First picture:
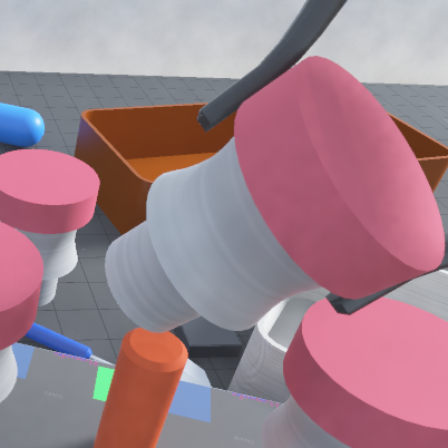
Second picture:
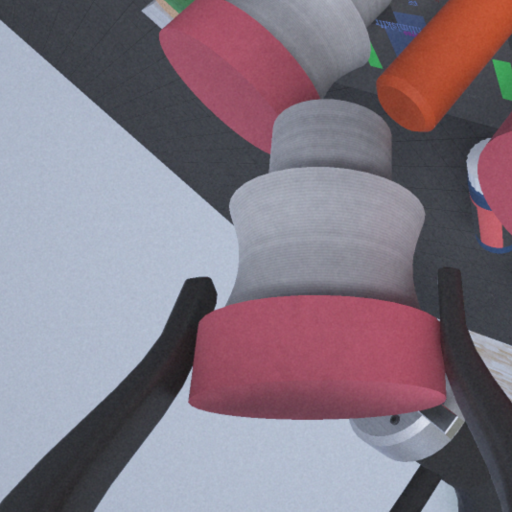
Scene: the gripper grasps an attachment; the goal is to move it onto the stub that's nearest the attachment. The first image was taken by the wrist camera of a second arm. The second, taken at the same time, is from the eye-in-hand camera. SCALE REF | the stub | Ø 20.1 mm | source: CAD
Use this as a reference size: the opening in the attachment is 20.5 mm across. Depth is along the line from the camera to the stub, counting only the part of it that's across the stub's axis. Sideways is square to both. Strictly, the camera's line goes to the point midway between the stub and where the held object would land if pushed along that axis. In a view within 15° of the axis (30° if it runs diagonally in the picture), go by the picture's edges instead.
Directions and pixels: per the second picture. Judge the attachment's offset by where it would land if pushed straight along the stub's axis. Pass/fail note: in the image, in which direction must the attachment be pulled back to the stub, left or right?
Right
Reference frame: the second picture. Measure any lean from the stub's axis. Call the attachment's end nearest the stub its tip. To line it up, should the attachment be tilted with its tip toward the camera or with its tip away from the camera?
Tilt it 20° with its tip toward the camera.
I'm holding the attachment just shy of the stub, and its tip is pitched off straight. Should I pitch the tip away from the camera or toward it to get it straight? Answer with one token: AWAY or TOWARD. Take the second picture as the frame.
TOWARD
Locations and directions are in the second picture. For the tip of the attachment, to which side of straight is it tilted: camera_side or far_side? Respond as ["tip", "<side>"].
["tip", "far_side"]
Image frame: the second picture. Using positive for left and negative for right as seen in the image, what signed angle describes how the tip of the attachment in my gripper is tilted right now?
32°
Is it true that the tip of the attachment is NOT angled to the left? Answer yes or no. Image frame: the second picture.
no
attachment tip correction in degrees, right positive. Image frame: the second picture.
32
